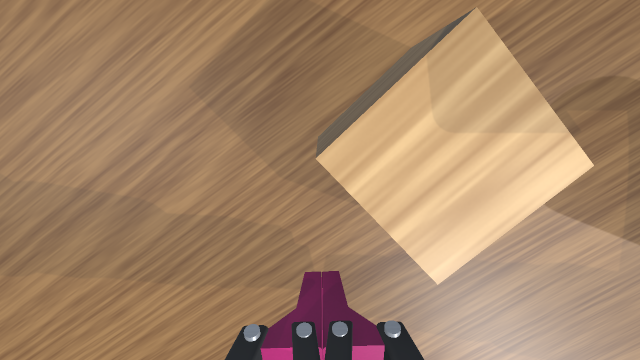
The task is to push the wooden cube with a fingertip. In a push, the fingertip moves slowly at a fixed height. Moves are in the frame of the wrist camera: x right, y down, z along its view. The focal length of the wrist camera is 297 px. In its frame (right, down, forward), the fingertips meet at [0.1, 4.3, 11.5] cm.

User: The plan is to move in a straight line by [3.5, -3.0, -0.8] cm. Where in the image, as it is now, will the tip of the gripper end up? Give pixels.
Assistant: [420, 213]

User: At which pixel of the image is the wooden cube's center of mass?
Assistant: [422, 147]

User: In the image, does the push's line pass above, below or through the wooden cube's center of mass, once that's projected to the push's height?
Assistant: Below it

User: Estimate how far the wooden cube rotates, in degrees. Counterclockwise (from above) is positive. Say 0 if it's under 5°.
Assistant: 29
